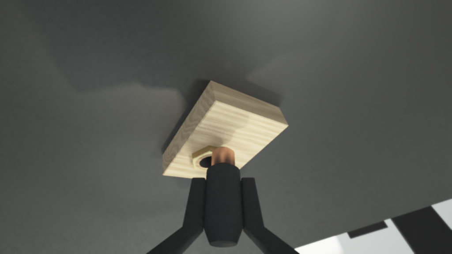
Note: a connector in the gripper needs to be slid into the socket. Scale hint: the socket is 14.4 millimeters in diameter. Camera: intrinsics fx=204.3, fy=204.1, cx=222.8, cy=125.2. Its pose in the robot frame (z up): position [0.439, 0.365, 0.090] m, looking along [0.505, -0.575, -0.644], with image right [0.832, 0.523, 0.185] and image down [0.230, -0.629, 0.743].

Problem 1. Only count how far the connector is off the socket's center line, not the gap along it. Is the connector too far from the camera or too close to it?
Too close to the camera, by 13 mm.

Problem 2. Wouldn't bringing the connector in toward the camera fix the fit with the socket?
No

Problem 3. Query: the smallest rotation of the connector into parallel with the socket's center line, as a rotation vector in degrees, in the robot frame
[-5, 10, 0]

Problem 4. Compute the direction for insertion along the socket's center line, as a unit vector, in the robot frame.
[0.00, 0.00, -1.00]

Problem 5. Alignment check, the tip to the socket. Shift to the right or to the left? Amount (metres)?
Left, 0.009 m

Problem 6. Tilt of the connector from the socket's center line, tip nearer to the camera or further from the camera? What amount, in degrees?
Further, 2.1°

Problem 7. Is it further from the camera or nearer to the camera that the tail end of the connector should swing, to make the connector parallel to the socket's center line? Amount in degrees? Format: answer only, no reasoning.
Further, 2.1°

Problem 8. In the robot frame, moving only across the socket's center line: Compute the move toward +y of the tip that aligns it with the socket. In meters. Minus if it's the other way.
-0.016

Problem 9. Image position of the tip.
(223, 151)

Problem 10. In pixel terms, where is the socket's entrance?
(210, 162)

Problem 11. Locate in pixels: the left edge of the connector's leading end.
(215, 151)

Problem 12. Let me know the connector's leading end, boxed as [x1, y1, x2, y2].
[215, 146, 231, 155]

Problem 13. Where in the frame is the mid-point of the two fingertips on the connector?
(223, 181)

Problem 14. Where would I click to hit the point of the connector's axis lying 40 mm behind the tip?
(223, 222)

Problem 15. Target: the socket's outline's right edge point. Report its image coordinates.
(221, 159)

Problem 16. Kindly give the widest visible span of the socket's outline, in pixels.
22 px

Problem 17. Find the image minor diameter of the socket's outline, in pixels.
11 px

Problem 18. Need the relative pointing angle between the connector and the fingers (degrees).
0.0°

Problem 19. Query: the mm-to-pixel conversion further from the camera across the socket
0.8

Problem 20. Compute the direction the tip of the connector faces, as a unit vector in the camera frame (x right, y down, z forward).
[0.00, -0.74, 0.67]

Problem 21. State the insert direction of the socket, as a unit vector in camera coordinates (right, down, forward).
[-0.19, -0.74, 0.64]

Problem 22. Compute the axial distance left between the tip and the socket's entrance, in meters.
0.002 m

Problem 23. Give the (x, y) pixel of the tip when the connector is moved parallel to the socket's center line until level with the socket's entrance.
(222, 148)
